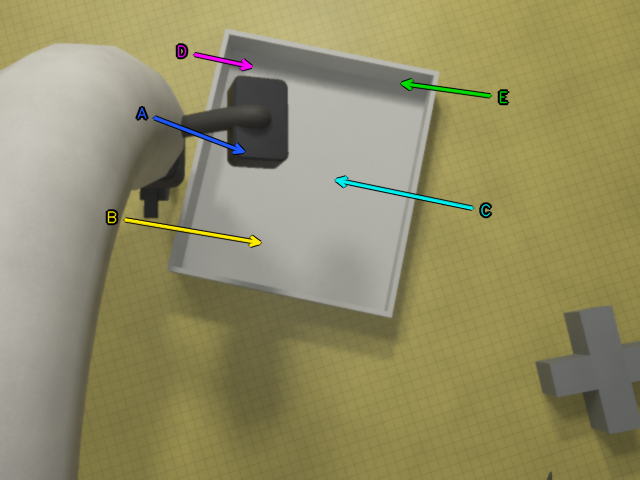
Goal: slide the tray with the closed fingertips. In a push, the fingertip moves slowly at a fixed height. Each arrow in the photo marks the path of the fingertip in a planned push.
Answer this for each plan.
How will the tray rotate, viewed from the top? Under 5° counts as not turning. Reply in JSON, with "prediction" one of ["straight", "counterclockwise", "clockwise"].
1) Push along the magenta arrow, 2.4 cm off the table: {"prediction": "clockwise"}
